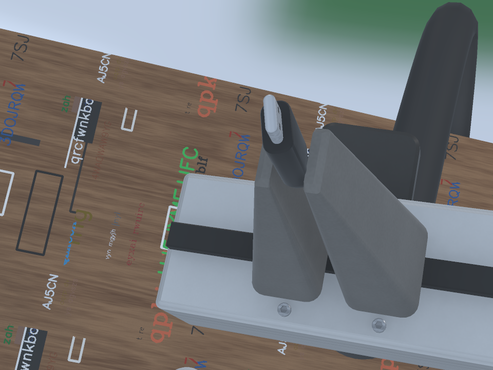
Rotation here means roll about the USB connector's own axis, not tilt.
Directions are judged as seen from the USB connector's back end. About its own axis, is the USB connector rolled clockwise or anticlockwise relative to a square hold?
clockwise

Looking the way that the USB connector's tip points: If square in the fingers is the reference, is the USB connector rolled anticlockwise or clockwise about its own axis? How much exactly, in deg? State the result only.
14.9 degrees clockwise

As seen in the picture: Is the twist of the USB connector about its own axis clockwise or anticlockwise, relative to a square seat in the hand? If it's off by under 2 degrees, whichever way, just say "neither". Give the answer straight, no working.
anticlockwise
